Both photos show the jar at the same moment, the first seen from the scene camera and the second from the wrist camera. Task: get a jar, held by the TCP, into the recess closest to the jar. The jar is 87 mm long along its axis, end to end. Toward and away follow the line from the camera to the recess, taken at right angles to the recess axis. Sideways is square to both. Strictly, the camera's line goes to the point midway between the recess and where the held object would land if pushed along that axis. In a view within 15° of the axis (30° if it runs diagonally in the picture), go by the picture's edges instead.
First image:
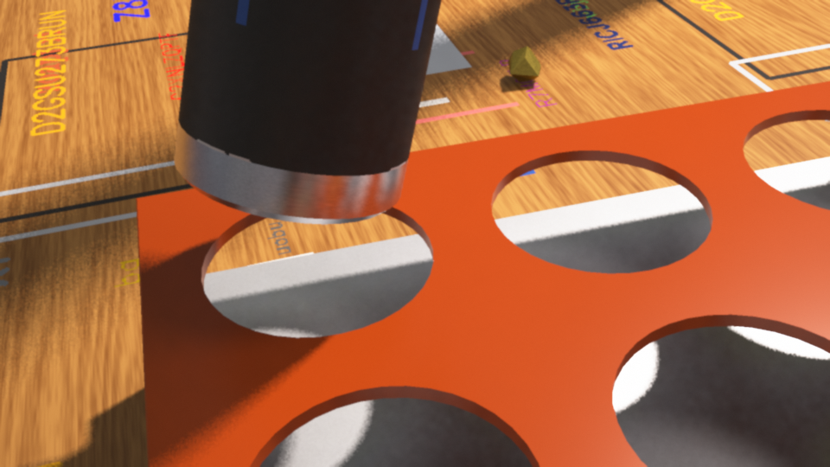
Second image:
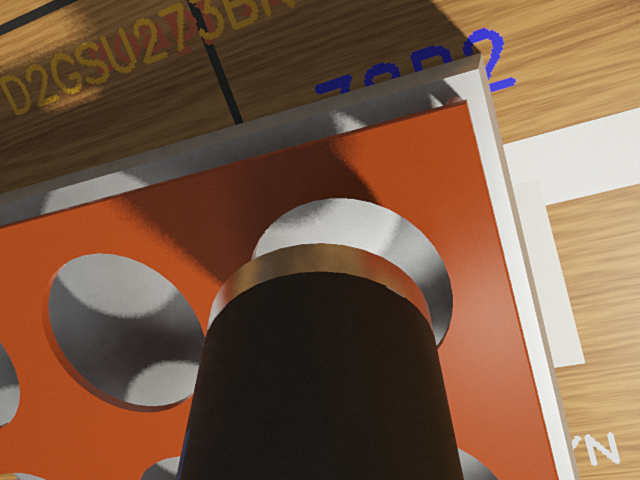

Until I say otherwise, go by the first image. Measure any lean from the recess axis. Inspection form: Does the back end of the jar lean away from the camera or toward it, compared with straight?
The back end leans 11.4° away from the camera.
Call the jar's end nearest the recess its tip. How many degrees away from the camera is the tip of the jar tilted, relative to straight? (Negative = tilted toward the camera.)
-11.4°
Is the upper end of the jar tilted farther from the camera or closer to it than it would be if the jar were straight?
farther
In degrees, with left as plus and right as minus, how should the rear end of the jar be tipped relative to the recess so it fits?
+15.4°
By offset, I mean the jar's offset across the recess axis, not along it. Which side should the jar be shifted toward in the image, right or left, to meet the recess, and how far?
Right, 4 mm
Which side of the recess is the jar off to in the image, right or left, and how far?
Left, 4 mm
